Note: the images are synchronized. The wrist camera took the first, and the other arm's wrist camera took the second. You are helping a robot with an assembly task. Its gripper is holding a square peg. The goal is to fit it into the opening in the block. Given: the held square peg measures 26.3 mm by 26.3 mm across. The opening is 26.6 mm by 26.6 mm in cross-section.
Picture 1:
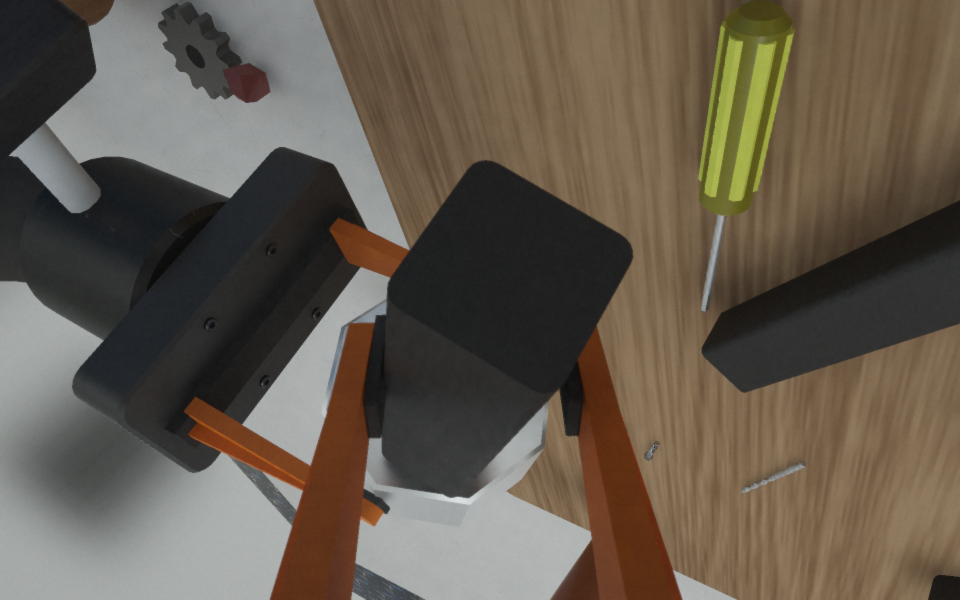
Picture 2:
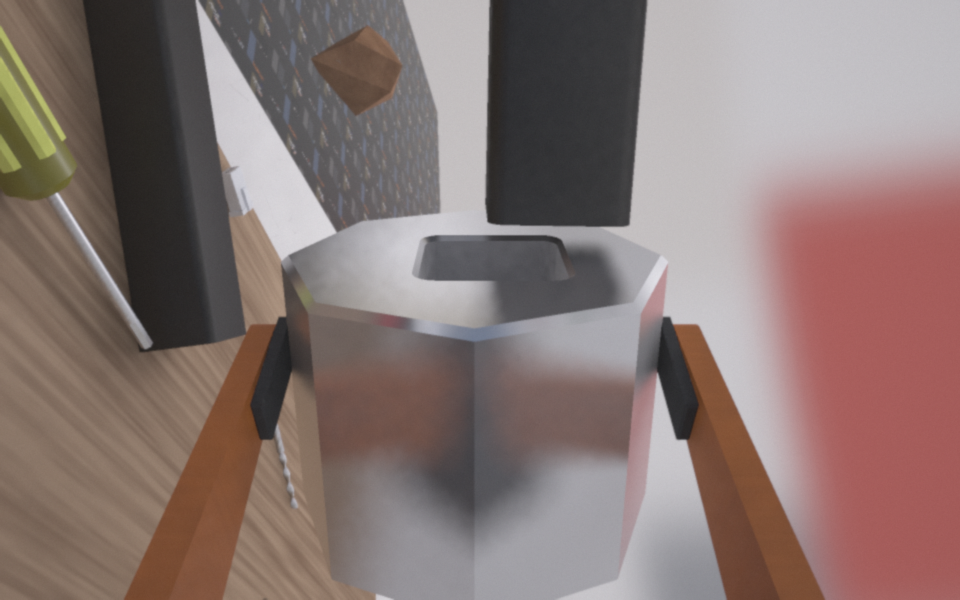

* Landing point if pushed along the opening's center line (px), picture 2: (551, 241)
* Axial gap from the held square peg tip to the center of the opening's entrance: 6 mm
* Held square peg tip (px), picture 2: (552, 213)
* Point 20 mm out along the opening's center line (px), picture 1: (435, 372)
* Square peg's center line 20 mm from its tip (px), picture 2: (557, 108)
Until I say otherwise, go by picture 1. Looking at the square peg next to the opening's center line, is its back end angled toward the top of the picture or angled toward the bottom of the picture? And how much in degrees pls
3° down
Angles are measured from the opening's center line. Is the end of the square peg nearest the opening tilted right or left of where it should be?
left
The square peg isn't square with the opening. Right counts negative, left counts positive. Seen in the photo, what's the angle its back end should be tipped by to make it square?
3°
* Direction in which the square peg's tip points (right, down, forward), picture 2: [-0.02, 0.96, 0.29]
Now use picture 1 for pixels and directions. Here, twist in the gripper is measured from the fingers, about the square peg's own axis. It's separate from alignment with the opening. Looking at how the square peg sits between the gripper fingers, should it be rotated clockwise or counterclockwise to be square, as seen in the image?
Counterclockwise
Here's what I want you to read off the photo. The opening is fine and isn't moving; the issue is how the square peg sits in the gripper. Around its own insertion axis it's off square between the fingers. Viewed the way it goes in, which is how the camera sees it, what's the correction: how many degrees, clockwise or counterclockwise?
31 degrees counterclockwise
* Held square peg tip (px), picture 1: (440, 438)
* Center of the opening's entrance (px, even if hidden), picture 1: (434, 392)
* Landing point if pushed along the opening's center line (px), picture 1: (439, 442)
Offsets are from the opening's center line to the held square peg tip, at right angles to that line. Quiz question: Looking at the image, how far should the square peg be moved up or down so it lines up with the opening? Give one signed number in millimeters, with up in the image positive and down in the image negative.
+15 mm
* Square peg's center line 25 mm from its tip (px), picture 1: (448, 420)
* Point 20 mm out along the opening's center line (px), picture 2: (493, 148)
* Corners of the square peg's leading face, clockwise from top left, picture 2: (484, 201), (606, 203), (633, 227), (487, 225)
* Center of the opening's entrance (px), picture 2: (492, 255)
